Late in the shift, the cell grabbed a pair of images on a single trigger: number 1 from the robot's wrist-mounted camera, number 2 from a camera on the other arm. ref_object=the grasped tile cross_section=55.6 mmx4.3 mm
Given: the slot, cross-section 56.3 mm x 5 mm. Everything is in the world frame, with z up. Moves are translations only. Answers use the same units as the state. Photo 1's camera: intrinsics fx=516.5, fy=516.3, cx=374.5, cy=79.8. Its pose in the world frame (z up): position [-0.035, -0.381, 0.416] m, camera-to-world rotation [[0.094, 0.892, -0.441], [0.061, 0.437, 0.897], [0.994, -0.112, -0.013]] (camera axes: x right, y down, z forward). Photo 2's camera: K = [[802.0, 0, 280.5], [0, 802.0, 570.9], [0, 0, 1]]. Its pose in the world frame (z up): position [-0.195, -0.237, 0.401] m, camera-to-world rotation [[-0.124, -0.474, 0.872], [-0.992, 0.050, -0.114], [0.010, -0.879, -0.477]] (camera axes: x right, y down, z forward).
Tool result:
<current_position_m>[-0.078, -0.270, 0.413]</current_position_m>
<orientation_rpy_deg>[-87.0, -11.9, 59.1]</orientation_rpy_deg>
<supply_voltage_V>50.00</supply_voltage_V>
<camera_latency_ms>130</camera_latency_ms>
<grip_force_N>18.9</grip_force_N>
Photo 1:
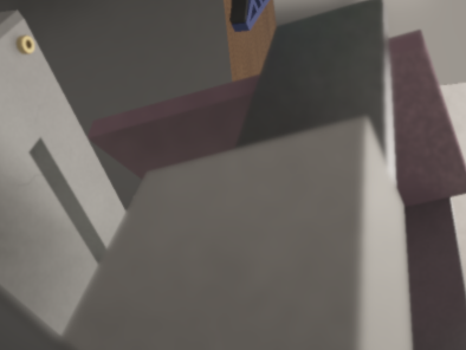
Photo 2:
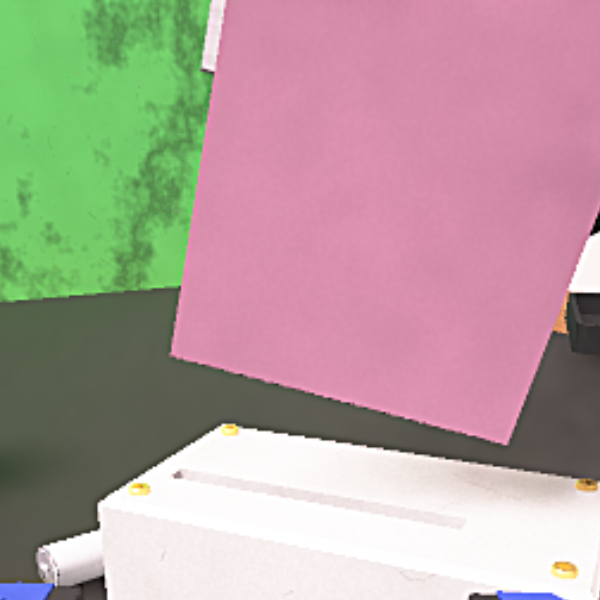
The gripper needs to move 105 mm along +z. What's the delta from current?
[0.000, 0.000, 0.105]
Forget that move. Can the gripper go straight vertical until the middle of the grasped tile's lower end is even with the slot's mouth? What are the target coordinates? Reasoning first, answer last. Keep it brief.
Now at [-0.078, -0.270, 0.413]
Move by [0.000, 0.000, -0.020]
x: -0.078 + 0.000 = -0.078
y: -0.270 + 0.000 = -0.270
z: 0.413 - 0.020 = 0.393
So: [-0.078, -0.270, 0.393]
